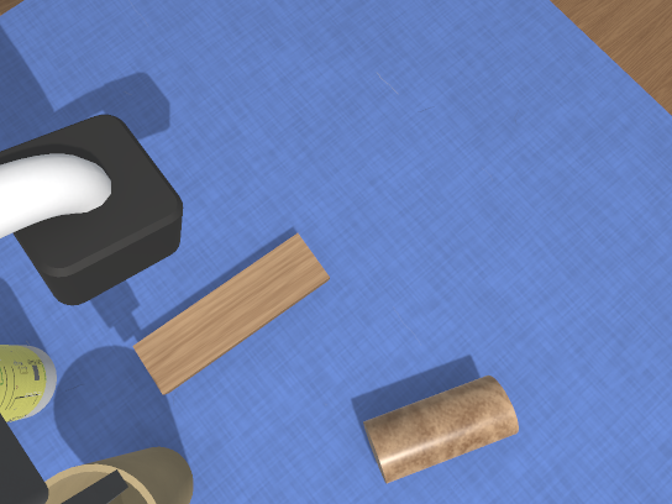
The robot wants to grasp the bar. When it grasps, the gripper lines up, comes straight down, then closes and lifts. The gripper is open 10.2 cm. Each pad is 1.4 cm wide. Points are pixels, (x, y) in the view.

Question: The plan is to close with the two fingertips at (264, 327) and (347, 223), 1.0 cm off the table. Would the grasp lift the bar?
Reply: No
